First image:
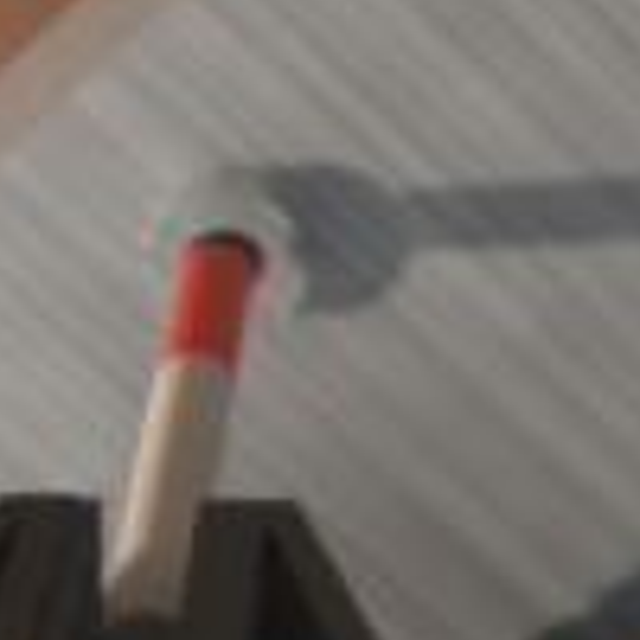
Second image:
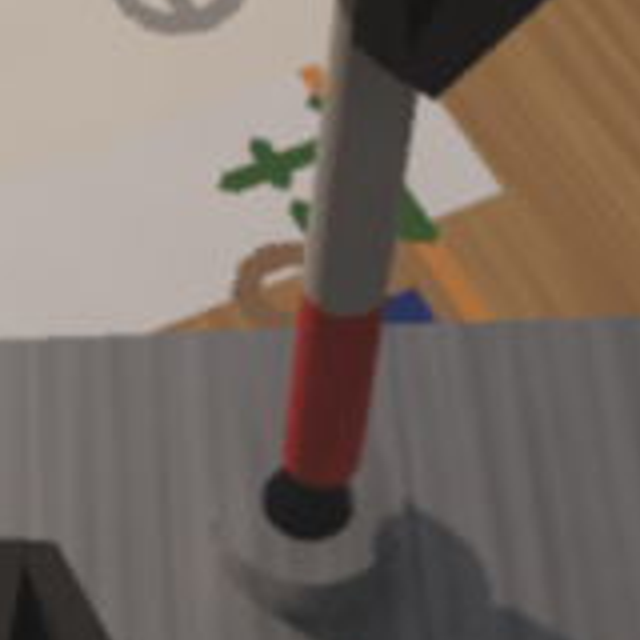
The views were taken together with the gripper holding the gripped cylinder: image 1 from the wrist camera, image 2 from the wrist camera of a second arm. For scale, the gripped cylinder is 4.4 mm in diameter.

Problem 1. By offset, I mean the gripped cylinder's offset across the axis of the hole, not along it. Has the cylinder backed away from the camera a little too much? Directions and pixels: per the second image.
Yes
